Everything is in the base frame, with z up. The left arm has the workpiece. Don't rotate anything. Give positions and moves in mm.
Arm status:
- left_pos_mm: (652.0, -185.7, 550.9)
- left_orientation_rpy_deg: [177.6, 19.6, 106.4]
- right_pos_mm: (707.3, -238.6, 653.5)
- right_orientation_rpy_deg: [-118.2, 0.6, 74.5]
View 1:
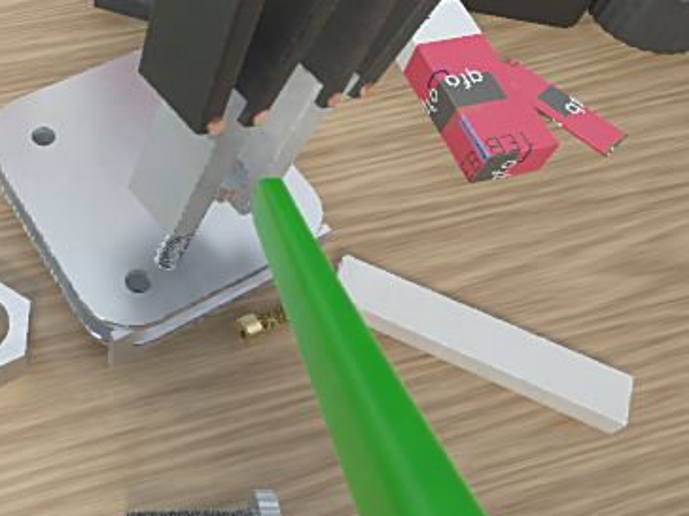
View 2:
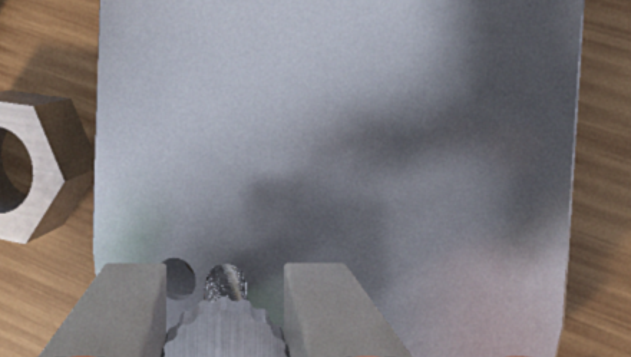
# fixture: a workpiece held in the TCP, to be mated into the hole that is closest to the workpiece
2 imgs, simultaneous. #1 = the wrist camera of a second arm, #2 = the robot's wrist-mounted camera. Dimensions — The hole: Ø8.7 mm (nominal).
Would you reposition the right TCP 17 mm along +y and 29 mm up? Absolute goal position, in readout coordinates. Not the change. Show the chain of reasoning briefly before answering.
Now at (707.3, -238.6, 653.5)
Move by (0.0, 17.0, 29.0)
x: 707.3 + 0.0 = 707.3
y: -238.6 + 17.0 = -221.6
z: 653.5 + 29.0 = 682.5
Answer: (707.3, -221.6, 682.5)
